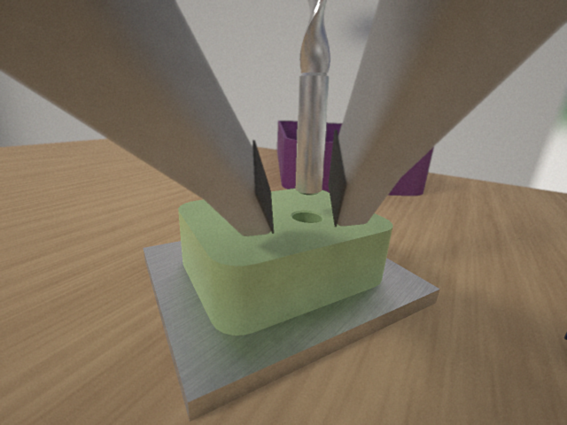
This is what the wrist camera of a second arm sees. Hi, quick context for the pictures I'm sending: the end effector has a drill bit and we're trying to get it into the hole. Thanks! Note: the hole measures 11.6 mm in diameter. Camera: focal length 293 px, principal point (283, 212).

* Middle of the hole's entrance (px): (307, 216)
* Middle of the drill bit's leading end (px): (308, 191)
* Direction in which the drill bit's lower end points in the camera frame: [-0.01, 0.93, 0.37]
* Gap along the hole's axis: 9.5 mm
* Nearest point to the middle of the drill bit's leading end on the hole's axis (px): (309, 192)
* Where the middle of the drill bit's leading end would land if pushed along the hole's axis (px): (306, 215)
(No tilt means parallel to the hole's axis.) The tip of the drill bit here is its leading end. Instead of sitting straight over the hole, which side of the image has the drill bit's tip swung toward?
Right
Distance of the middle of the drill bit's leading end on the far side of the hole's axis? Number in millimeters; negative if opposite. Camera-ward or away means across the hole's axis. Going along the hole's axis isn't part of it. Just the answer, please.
0.7
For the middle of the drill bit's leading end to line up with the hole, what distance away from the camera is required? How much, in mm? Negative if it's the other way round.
-0.7
